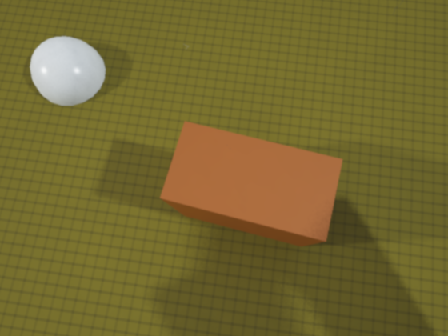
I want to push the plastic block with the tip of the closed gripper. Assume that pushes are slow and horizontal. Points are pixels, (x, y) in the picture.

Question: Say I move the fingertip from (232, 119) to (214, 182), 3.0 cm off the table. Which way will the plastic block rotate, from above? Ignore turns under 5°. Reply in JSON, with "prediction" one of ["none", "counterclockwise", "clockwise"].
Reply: {"prediction": "counterclockwise"}
